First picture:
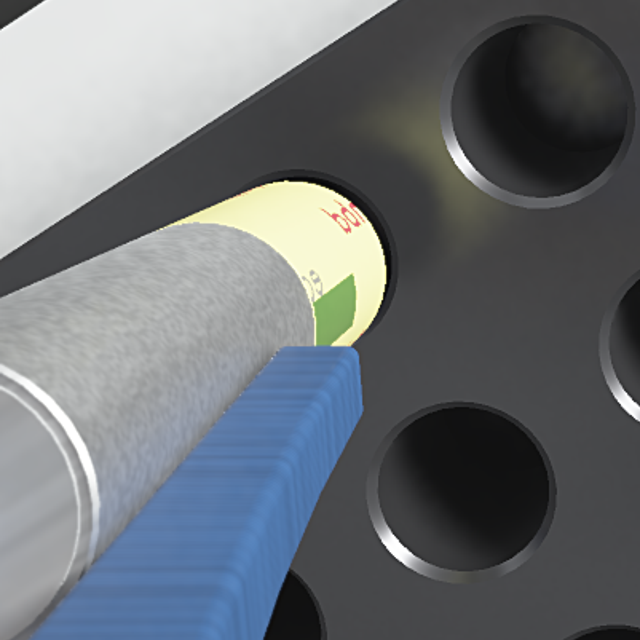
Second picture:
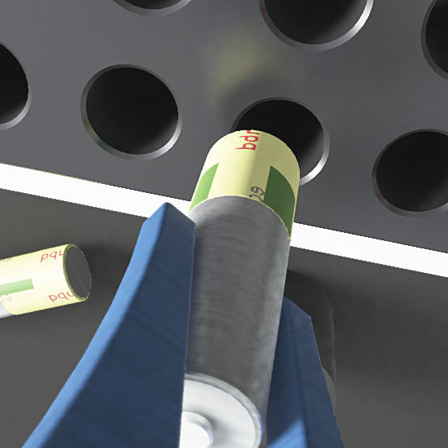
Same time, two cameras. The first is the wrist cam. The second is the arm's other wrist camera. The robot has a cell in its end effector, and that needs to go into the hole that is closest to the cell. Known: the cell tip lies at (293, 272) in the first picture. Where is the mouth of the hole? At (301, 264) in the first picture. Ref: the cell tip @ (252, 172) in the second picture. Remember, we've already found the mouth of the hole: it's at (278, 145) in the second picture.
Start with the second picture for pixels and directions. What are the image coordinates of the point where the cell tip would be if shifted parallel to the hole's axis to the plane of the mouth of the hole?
(256, 141)
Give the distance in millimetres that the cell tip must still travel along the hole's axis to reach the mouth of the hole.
11 mm
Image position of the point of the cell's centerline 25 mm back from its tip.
(227, 272)
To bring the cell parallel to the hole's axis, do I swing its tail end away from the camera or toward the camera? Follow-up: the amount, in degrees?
1° toward
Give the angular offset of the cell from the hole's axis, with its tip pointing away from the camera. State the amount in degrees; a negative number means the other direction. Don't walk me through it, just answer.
-1
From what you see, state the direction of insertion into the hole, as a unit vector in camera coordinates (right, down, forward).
[0.07, -0.61, 0.79]
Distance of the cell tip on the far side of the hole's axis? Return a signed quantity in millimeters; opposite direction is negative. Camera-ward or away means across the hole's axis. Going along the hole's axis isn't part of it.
0
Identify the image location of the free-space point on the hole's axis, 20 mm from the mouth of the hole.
(274, 210)
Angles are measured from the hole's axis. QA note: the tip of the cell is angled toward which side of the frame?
Right
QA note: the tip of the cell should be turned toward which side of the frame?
Left
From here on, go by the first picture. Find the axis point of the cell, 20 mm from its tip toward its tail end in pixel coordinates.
(194, 337)
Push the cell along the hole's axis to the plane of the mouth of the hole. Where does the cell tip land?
(336, 240)
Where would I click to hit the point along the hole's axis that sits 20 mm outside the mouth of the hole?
(203, 335)
